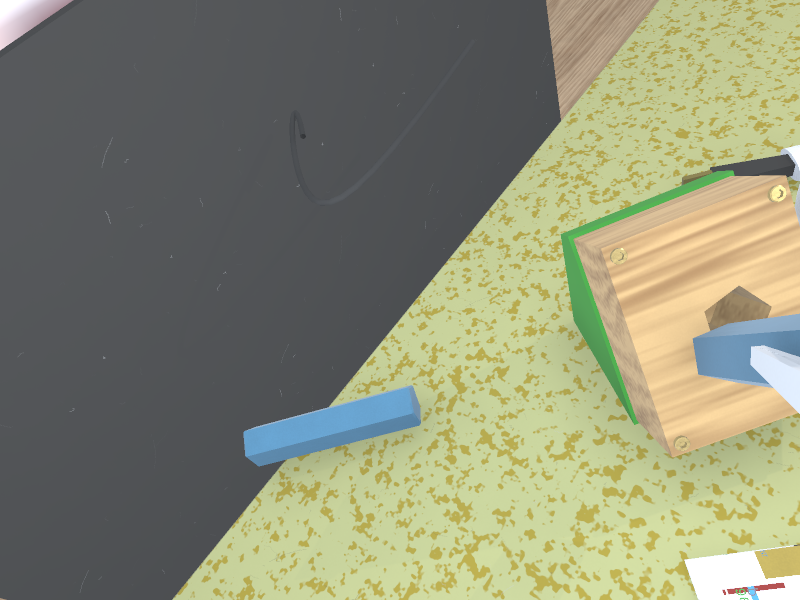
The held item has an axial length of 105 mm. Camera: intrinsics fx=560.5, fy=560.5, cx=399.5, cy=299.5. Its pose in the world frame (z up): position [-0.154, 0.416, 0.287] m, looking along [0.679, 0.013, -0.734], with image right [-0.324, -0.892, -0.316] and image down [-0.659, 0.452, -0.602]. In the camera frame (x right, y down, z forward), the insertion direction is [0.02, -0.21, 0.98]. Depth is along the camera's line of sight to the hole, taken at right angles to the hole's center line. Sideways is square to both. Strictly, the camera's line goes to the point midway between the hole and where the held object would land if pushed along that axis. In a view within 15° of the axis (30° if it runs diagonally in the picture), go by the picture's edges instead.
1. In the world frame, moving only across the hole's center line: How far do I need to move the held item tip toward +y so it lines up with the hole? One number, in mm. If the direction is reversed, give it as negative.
-13.4
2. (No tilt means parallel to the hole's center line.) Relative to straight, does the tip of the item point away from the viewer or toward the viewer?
away
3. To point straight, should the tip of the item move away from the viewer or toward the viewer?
toward
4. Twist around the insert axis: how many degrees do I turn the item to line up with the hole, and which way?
14.8°, counterclockwise
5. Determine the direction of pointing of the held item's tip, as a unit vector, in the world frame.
[0.53, -0.14, -0.84]
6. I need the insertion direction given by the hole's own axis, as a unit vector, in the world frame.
[0.80, -0.09, -0.60]
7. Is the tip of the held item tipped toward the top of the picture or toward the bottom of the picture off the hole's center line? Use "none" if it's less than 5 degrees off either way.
Down
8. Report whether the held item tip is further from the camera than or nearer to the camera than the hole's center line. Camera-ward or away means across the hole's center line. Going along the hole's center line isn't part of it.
Nearer
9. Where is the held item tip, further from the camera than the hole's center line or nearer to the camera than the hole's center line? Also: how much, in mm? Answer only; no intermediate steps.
Nearer, 2.1 mm
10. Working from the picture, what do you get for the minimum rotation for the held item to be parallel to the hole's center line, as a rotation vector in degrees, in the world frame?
[0, -20, 4]
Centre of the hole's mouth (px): (737, 319)
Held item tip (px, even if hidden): (721, 353)
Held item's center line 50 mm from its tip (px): (773, 354)
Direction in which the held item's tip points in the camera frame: [0.22, 0.09, 0.97]
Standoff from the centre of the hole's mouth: 6.3 mm
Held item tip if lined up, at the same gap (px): (746, 323)
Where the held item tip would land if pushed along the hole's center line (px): (713, 349)
